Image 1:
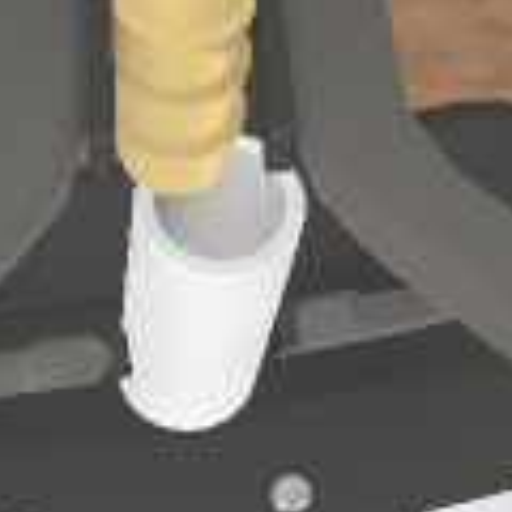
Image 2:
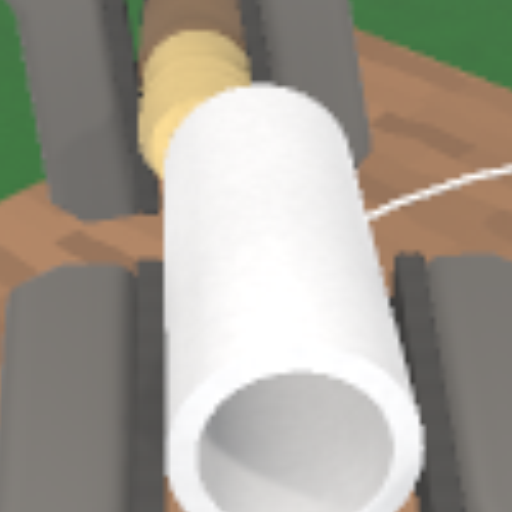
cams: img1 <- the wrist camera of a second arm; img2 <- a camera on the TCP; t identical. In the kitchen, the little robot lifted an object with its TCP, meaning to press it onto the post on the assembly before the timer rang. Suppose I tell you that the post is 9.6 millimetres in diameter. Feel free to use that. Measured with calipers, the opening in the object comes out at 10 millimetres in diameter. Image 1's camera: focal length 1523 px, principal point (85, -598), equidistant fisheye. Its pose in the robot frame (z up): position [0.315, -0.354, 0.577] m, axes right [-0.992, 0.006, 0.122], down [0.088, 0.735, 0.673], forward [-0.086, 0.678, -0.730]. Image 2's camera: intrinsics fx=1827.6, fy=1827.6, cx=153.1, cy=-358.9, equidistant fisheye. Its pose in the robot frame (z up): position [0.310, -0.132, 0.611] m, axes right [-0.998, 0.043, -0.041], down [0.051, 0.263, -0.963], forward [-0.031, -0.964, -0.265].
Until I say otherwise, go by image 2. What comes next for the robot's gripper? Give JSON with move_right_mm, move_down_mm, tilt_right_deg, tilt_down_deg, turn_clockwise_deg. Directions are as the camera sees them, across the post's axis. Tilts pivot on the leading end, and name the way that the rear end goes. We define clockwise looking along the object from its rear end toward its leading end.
{"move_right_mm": -3.8, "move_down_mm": 0.1, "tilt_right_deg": -1, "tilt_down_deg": -9, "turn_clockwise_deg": 0}
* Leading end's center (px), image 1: (220, 202)
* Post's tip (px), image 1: (173, 154)
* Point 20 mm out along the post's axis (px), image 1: (164, 295)
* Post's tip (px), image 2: (201, 148)
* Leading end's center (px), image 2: (257, 170)
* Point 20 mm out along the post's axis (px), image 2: (206, 222)
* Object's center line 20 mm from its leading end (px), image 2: (274, 300)
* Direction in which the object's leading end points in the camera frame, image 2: [0.00, -0.11, 0.99]
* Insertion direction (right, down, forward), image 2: [0.01, 0.04, 1.00]
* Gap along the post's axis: 7.1 mm
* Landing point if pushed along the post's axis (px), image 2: (253, 146)
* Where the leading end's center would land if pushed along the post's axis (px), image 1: (225, 147)
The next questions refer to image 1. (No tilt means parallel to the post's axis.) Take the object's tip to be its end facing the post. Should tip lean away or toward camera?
away
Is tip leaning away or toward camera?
toward
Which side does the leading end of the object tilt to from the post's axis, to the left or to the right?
Right
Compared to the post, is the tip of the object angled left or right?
Right.
